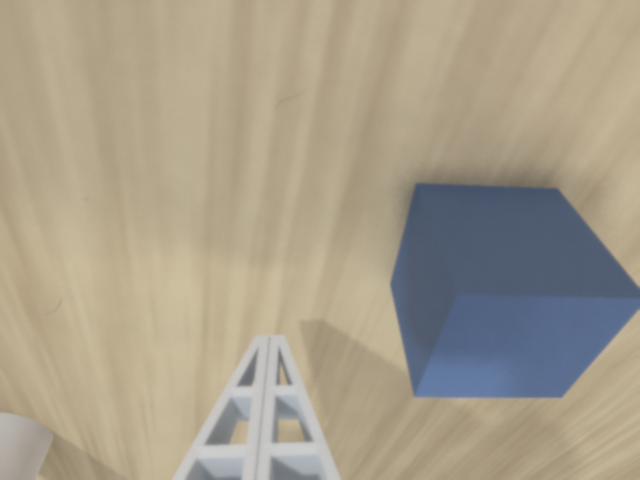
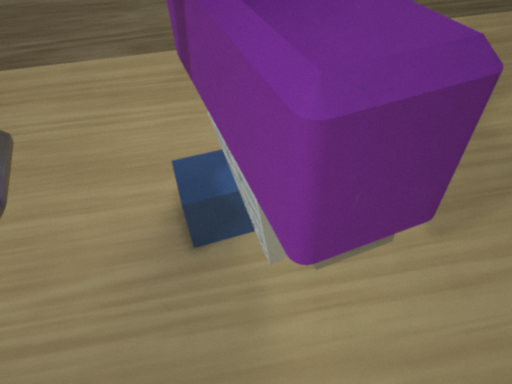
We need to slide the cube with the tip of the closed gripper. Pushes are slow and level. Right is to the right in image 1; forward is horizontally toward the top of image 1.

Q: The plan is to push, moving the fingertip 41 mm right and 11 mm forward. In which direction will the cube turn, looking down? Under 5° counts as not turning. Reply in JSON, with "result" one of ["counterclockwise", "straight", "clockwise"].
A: {"result": "straight"}

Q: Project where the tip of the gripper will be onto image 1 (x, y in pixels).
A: [449, 307]

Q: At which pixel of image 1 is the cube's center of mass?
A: [488, 289]

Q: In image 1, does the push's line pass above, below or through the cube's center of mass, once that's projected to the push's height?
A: Through it

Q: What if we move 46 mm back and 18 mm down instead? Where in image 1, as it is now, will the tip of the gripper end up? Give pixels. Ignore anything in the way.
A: [284, 377]

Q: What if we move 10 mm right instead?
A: [310, 341]
